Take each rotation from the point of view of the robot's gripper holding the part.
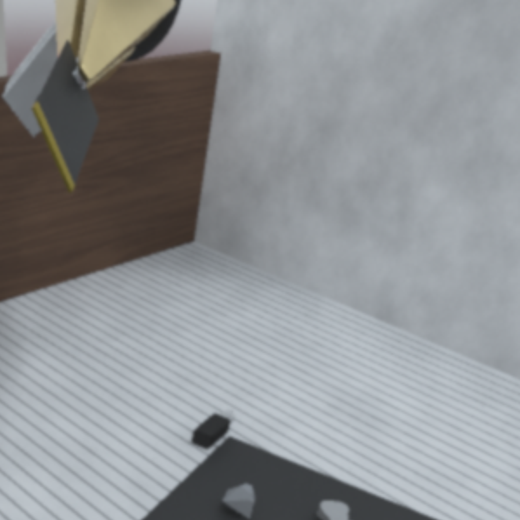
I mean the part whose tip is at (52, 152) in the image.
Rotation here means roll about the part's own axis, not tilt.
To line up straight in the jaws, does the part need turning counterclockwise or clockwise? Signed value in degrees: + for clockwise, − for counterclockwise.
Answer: 17

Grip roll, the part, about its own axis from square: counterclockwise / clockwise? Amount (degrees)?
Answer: counterclockwise, 17°
